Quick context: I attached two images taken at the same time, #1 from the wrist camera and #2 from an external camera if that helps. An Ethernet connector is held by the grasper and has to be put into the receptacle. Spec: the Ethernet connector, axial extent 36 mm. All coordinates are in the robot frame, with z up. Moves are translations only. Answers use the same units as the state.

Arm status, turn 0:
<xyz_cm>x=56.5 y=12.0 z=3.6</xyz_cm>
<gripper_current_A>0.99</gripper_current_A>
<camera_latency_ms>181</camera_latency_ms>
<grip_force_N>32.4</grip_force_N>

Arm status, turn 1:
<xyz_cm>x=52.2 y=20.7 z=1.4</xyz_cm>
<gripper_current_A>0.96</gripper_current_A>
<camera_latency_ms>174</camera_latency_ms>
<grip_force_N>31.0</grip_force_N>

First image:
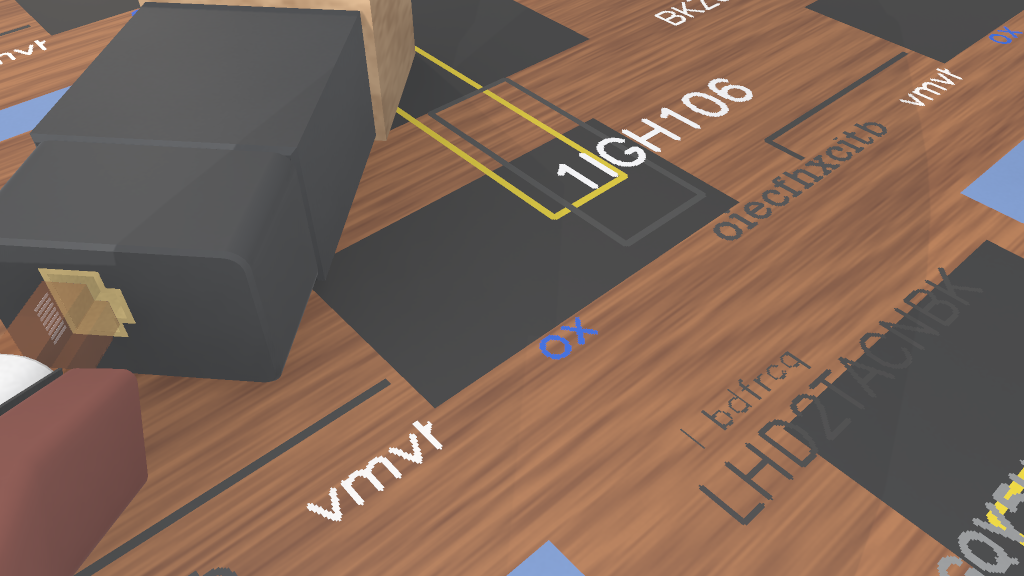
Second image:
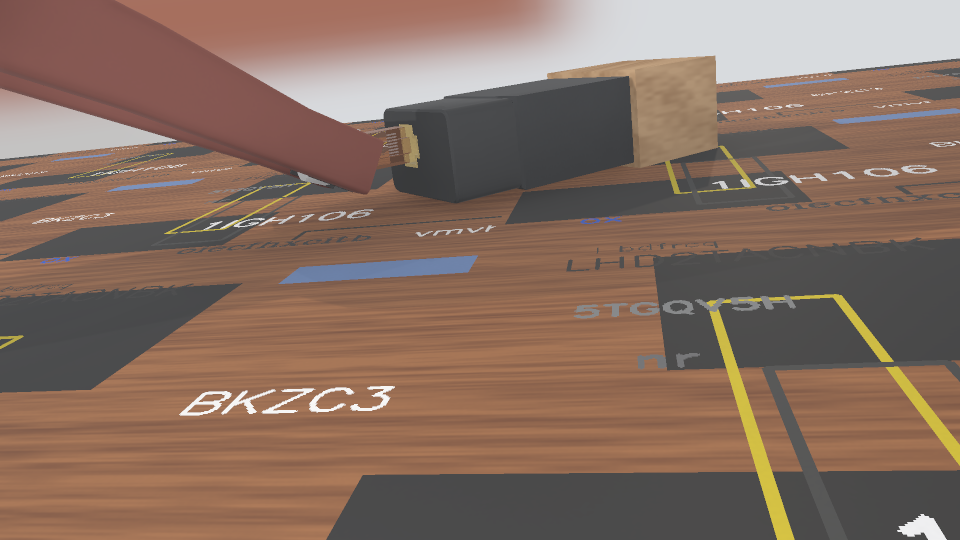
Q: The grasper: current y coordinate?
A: 20.7 cm
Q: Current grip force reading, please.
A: 31.0 N
